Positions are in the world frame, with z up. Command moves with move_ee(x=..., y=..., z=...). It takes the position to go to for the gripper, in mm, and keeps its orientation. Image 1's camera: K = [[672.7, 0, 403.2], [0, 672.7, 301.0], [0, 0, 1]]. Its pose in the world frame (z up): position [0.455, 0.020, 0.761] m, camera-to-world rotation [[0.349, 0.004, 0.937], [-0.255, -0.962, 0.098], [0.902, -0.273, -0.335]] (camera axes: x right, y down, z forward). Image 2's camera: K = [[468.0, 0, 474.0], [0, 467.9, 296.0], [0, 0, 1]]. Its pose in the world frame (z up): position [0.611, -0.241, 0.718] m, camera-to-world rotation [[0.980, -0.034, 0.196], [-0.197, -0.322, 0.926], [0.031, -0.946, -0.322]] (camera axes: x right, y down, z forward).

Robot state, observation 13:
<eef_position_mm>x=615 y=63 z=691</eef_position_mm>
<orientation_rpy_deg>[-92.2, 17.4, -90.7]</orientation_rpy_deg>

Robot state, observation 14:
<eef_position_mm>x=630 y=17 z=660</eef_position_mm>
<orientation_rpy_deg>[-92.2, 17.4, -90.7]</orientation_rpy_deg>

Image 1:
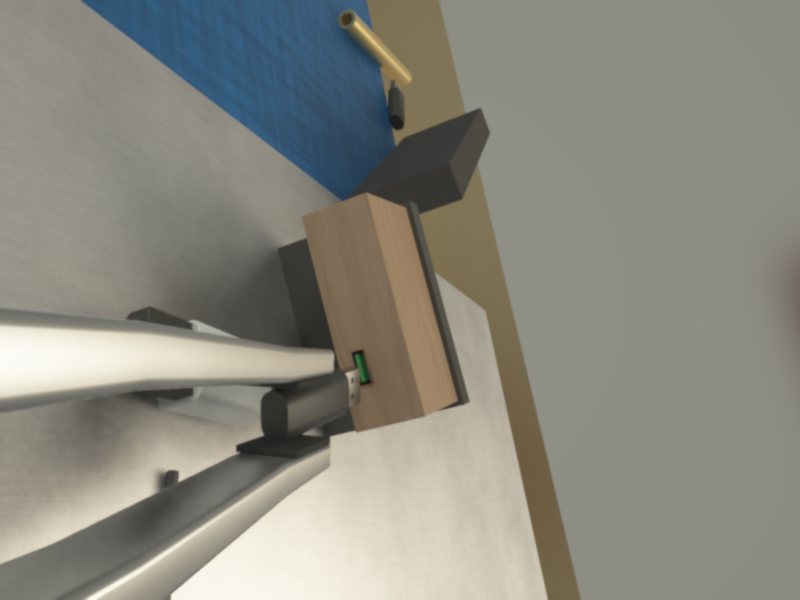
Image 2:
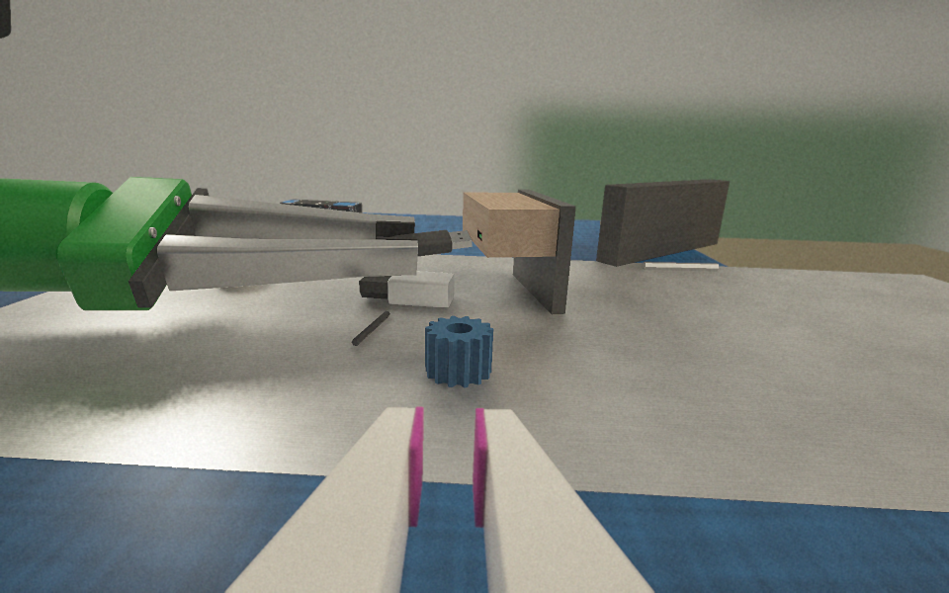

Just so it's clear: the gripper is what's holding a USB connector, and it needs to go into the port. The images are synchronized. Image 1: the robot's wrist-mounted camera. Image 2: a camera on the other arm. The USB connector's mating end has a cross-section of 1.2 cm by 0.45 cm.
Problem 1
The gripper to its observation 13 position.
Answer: move_ee(x=615, y=63, z=691)

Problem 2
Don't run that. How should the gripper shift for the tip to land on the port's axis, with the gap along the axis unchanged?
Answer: move_ee(x=630, y=22, z=661)
